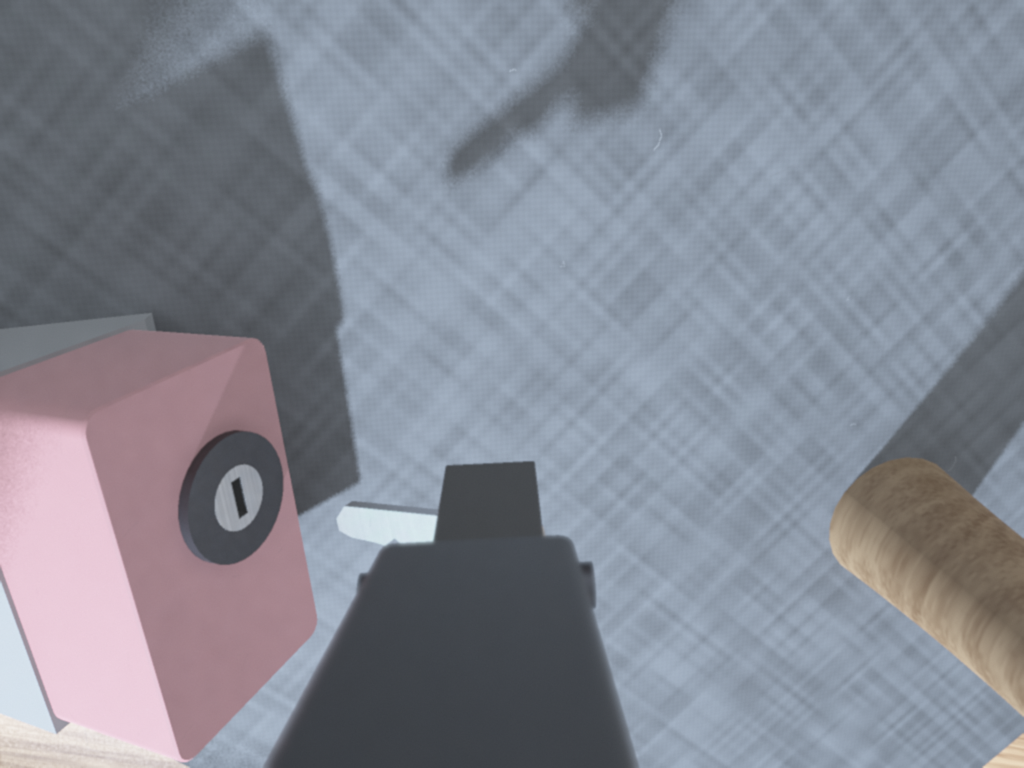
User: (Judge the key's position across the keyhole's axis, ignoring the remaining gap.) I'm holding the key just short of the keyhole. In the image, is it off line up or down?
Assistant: down
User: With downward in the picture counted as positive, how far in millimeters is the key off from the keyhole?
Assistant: +1.3 mm
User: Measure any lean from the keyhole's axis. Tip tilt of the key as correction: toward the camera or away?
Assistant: As correction, the tip should be tilted 8° toward the camera.
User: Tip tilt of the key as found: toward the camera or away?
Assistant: As found, the tip is tilted 8° away from the camera.
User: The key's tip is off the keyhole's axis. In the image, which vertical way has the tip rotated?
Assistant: Down
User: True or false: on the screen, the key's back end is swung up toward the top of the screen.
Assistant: True
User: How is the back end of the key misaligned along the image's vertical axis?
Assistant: Tilted up
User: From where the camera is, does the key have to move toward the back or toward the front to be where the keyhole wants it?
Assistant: back
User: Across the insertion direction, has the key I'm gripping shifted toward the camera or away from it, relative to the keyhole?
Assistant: It has shifted toward the camera.
